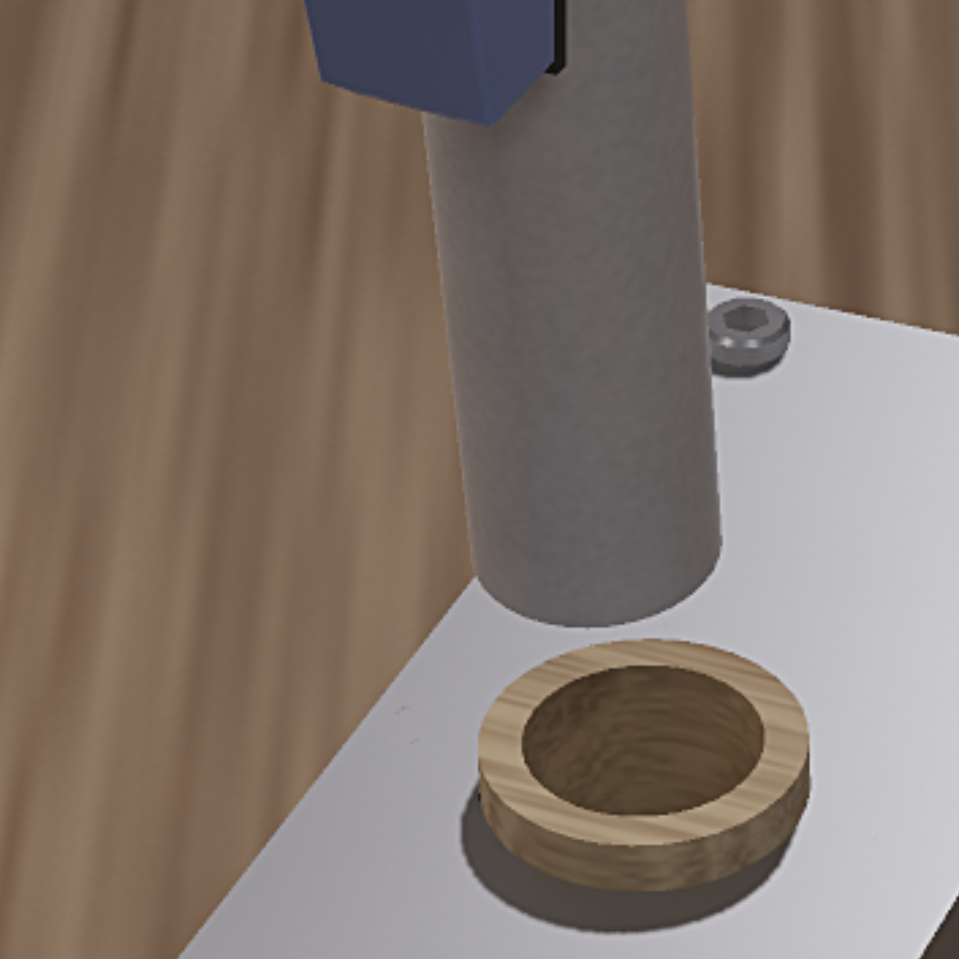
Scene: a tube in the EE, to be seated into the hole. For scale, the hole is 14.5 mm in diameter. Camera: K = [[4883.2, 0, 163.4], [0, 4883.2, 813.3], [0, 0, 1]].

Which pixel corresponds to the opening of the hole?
(642, 739)
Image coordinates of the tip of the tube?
(596, 545)
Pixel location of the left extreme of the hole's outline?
(521, 745)
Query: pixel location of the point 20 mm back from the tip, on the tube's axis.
(571, 262)
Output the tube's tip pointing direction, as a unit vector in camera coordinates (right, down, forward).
[0.13, 0.73, 0.67]
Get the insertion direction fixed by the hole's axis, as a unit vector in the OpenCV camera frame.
[0.09, 0.77, 0.63]
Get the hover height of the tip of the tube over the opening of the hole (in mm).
17 mm
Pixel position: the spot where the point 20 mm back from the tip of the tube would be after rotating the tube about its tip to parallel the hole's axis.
(582, 248)
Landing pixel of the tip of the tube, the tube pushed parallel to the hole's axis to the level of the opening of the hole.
(607, 783)
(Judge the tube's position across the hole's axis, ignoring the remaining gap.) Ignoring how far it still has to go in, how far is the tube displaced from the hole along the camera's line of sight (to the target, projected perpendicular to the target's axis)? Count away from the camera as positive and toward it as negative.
-4 mm
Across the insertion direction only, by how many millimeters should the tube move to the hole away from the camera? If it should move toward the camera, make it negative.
+4 mm
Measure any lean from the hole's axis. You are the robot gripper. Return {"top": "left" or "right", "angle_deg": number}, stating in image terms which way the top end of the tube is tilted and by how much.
{"top": "left", "angle_deg": 2}
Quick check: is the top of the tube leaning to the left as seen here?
Yes.
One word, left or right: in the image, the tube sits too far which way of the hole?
left
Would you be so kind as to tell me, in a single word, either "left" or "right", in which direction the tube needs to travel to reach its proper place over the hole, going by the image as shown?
right
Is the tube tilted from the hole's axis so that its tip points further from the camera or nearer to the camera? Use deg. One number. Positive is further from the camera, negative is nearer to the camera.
4
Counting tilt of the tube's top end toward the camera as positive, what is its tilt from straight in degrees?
4°
